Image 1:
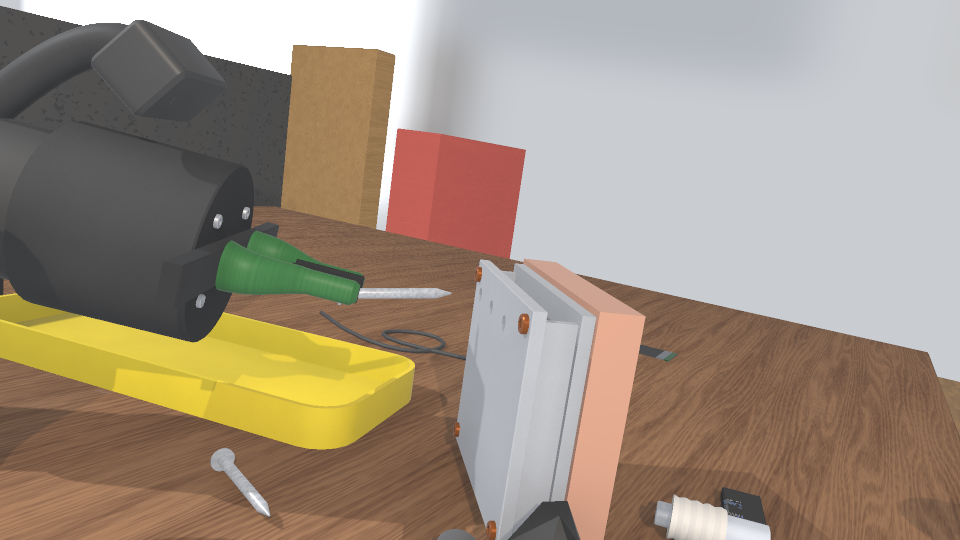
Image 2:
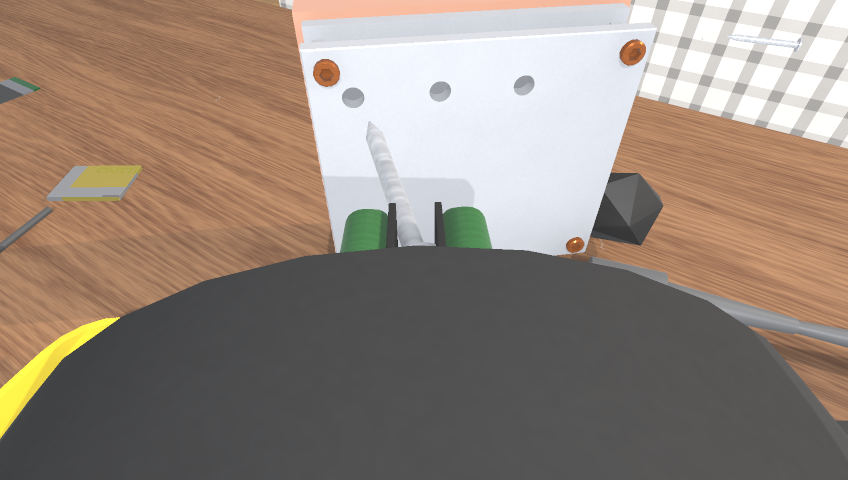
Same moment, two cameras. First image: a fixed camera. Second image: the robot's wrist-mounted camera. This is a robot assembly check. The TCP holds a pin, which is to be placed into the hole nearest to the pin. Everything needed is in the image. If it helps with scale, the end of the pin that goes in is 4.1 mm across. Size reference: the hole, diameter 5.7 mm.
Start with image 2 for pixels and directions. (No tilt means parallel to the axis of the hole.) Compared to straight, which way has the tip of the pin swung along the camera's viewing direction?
Toward the camera

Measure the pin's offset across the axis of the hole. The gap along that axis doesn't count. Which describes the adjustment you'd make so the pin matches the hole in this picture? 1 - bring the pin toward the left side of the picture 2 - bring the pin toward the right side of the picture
1

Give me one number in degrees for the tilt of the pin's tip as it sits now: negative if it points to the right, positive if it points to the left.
+7°

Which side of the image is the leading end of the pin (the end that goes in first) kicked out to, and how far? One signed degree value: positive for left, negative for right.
7°

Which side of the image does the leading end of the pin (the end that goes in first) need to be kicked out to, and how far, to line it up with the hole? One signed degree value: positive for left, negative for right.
-7°
